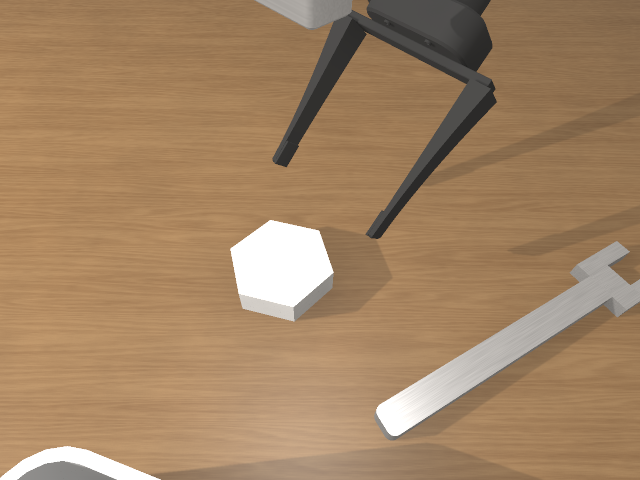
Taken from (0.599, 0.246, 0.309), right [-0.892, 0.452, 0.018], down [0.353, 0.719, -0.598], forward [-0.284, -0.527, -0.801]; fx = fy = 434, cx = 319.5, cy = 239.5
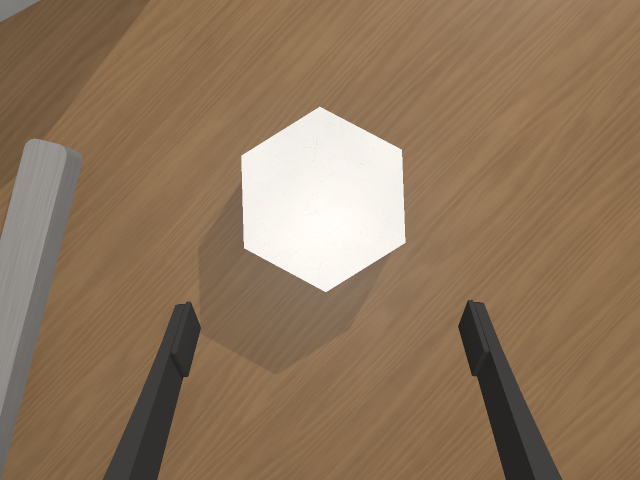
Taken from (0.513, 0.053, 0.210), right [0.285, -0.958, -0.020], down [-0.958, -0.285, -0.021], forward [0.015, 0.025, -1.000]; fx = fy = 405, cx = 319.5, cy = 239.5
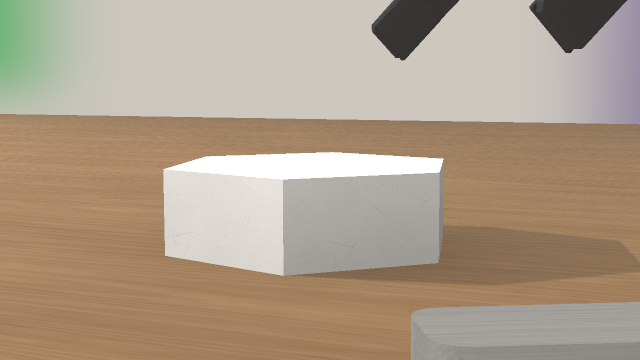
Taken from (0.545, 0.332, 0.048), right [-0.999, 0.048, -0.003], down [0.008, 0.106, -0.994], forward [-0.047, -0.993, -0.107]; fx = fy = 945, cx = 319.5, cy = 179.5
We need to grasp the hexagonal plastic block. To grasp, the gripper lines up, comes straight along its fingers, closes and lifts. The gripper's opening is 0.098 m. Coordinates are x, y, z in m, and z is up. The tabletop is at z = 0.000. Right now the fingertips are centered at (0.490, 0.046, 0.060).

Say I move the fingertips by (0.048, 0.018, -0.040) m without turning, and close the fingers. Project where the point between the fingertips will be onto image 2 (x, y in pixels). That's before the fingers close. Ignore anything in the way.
(321, 191)

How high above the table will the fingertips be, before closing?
0.020 m

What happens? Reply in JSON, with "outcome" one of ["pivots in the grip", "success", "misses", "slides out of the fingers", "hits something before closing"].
{"outcome": "success"}

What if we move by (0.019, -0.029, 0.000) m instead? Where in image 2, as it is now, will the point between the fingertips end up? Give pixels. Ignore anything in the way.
(418, 287)

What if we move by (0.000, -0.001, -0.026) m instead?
(331, 305)

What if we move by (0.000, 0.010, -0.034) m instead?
(308, 295)

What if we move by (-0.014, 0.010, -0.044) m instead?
(299, 320)

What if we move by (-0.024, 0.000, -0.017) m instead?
(311, 364)

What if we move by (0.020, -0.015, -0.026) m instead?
(375, 269)

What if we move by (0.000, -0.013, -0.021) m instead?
(358, 314)

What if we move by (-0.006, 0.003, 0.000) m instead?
(314, 327)
